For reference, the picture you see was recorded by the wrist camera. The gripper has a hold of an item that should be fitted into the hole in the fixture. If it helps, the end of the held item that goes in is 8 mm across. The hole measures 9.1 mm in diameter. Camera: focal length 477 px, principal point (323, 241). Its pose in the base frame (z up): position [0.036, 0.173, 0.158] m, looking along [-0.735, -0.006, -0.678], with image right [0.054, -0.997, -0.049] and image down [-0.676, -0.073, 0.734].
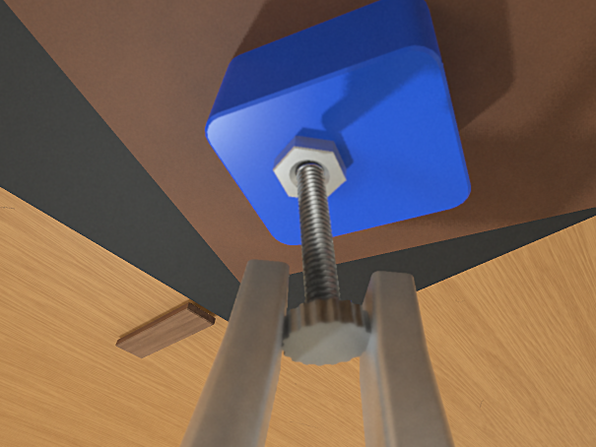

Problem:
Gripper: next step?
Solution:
Tilt the item's back end 8° to the left and 2° nearer to the camera, pivoting on its tip. Shift the item 8 mm further from the camera. Then push it straight in.

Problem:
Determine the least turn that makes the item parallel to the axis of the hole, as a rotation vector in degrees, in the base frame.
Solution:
[-8, 3, 0]

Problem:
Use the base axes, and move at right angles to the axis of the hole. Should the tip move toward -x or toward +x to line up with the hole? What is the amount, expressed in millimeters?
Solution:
8 mm -x

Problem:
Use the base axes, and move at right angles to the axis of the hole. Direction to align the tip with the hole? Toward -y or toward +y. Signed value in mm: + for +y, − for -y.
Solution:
+1

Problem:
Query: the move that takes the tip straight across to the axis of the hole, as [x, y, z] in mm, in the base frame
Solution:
[-7.6, 0.5, 0.0]

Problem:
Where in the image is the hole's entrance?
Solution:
(309, 176)

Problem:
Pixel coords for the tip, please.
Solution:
(310, 173)

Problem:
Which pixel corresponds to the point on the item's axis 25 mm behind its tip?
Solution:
(317, 242)

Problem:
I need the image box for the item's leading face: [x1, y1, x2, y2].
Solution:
[296, 163, 323, 183]

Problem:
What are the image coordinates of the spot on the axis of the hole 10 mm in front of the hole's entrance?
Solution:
(307, 198)

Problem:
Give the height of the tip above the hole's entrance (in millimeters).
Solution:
8

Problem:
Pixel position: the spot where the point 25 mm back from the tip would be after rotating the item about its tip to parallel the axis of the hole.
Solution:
(303, 239)

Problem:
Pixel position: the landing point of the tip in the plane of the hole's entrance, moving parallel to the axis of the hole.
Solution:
(312, 155)

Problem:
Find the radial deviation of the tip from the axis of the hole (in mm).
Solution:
8
